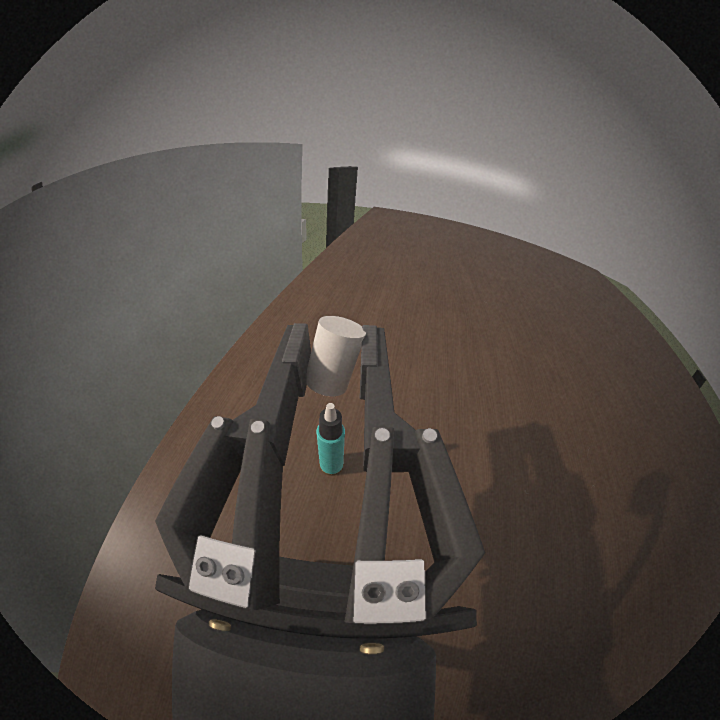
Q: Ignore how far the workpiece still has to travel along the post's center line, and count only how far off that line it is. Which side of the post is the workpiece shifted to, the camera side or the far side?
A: The camera side, 12 mm.
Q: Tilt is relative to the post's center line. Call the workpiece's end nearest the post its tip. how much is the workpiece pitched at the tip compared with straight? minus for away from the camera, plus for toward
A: +12°
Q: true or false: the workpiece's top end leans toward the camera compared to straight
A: false
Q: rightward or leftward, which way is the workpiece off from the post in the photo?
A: leftward
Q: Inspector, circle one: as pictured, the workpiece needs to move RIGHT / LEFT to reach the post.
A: Right
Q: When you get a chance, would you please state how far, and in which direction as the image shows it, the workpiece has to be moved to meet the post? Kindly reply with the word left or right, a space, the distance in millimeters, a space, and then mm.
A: right 2 mm
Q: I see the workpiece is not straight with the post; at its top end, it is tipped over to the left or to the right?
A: It is tipped to the right.
